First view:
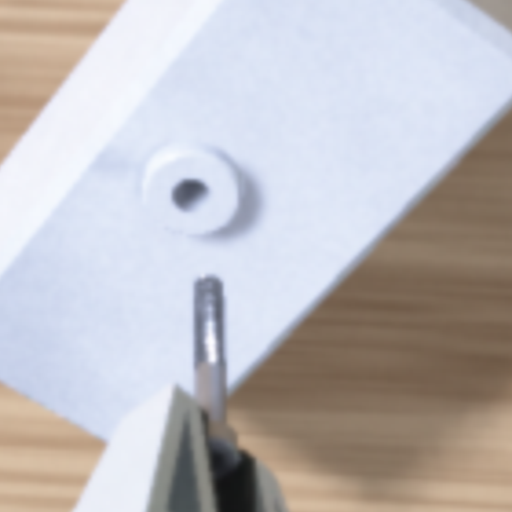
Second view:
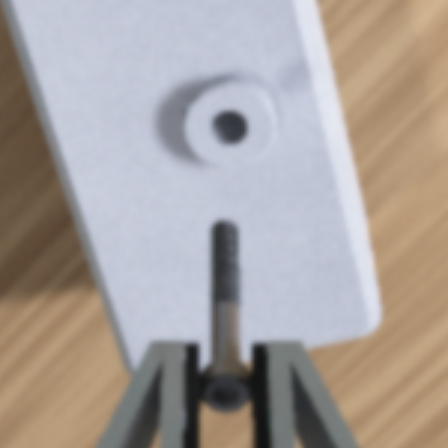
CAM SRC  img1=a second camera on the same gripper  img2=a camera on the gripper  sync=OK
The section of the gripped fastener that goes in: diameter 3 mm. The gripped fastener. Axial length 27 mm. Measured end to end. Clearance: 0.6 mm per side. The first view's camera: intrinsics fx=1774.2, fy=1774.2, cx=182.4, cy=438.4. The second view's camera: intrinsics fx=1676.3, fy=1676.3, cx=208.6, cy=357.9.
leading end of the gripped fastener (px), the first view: x=208, y=286
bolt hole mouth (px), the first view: x=191, y=195
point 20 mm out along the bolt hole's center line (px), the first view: x=177, y=311
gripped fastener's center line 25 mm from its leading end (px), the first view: x=211, y=447
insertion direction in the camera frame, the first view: [0.07, -0.66, 0.75]
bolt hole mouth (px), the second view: x=229, y=128
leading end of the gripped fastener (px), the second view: x=224, y=230
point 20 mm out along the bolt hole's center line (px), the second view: x=231, y=212
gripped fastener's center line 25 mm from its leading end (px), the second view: x=226, y=383
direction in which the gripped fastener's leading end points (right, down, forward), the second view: [0.00, -0.61, 0.79]
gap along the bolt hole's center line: 17.9 mm
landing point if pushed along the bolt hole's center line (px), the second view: x=223, y=154
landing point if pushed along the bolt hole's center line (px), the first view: x=219, y=184
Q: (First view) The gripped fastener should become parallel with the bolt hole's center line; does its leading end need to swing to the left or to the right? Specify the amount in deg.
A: right, 4°
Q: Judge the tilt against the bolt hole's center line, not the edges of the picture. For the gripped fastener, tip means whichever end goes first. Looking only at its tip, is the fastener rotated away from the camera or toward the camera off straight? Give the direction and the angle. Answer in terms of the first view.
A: Away from the camera, 4°
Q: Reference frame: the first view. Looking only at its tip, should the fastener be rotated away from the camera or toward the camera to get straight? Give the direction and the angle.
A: Toward the camera, 4°
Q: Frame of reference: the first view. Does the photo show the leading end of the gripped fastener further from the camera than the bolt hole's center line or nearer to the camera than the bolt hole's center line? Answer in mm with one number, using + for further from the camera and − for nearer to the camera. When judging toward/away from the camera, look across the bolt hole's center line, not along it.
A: -1.8
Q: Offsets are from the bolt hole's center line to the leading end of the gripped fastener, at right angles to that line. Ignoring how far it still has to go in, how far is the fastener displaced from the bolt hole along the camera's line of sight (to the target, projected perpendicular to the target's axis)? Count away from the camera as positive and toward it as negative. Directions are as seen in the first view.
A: -1.8 mm
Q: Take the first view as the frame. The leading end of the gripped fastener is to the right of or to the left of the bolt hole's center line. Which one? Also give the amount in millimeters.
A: right, 2.7 mm
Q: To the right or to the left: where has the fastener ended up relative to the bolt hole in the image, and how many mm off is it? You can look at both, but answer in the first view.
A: To the right, 2.7 mm
